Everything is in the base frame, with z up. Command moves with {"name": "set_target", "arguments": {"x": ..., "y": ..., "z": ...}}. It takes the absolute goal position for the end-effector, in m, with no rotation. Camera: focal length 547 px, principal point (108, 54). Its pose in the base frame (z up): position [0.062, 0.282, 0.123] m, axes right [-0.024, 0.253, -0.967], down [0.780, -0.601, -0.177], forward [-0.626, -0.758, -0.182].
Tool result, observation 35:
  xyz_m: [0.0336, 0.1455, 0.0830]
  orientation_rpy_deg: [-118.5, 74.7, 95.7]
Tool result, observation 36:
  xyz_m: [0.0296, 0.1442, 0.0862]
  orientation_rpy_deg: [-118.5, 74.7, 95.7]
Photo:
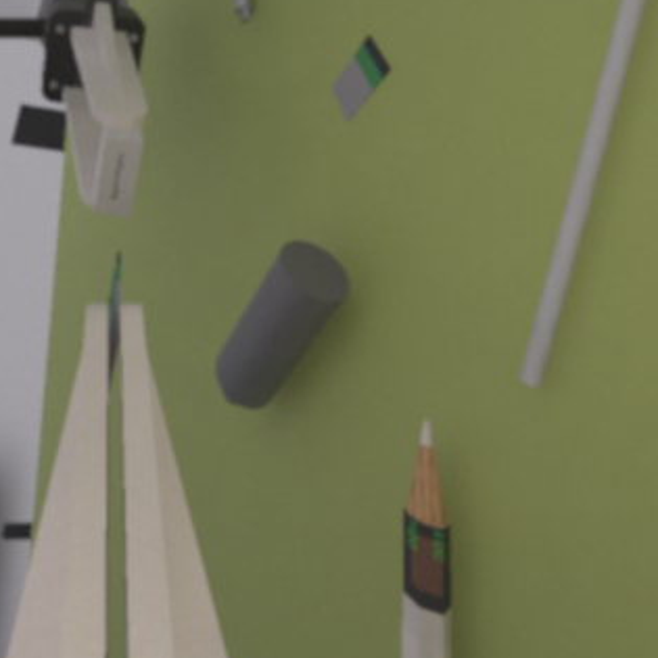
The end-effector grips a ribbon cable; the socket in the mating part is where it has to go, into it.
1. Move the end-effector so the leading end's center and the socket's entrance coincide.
{"name": "set_target", "arguments": {"x": -0.0147, "y": 0.1145, "z": 0.0776}}
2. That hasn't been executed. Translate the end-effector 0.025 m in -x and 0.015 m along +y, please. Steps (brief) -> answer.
Now at [0.0296, 0.1442, 0.0862]
Move by [-0.0250, 0.0150, 0.0000]
x: 0.0296 - 0.0250 = 0.0046
y: 0.1442 + 0.0150 = 0.1592
z: 0.0862 + 0.0000 = 0.0862
Answer: {"name": "set_target", "arguments": {"x": 0.0046, "y": 0.1592, "z": 0.0862}}
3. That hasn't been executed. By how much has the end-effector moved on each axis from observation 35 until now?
[-0.0040, -0.0013, 0.0032]
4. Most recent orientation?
[-118.5, 74.7, 95.7]
